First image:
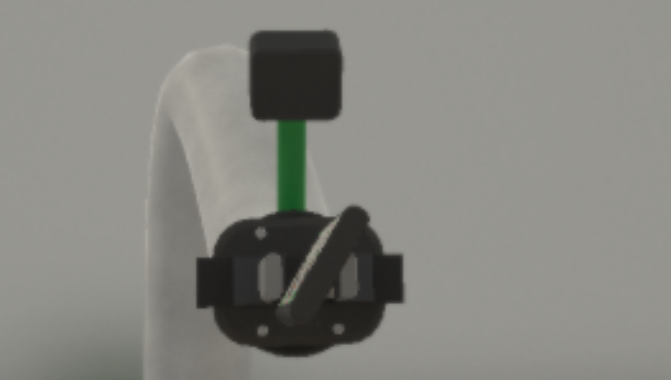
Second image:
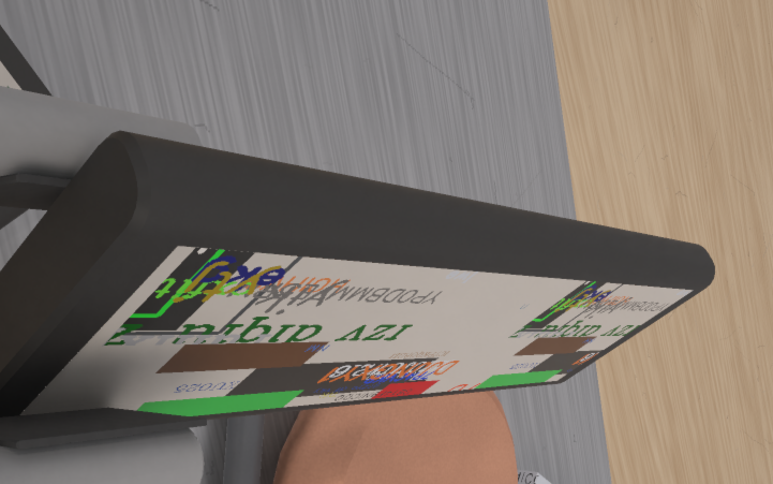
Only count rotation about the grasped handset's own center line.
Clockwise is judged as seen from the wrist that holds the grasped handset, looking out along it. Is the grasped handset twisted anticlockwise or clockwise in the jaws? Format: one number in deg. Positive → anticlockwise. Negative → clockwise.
31

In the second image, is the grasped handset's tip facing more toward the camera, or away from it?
Away

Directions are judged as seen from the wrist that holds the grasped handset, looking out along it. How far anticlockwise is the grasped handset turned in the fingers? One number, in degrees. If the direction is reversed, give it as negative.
31

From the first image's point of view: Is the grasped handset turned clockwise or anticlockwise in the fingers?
Clockwise

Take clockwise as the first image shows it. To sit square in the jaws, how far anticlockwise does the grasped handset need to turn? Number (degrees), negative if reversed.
31
